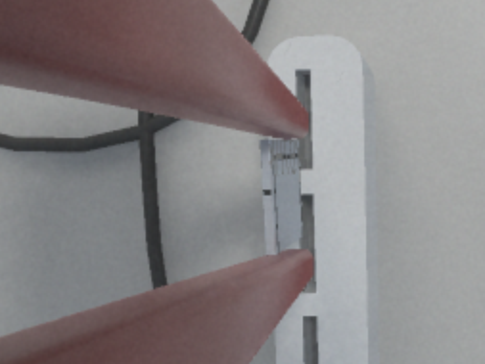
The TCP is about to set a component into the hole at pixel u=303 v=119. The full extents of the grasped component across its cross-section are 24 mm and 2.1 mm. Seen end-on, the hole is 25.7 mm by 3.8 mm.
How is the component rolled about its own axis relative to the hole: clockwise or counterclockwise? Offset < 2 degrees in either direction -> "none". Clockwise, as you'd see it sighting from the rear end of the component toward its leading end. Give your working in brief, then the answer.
Across its leading end, its midline runs from (294, 140) to (299, 235)
Matched to the hole, that would run from (295, 140) to (298, 236)
So it's rolled about 1° counterclockwise
Final answer: none
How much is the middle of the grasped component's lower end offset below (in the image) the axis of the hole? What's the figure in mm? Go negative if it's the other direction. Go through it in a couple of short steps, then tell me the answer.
Leading end at (296, 188), hole at (303, 119)
Gap along the axis ≈ 4.9 mm
Pushed straight in, it lands at (300, 187)
Its miss has a component of 67.4 px toward the bottom of the picture
Scale that way ≈ 3.9 px/mm
Offset = 67.4 / 3.9 = 17.3 mm
Final answer: 17.3
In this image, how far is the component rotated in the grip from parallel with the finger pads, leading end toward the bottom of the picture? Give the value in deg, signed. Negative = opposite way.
-4
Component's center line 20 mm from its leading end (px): (279, 193)
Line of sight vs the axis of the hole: 10 degrees
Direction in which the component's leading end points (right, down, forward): [0.11, -0.16, 0.98]
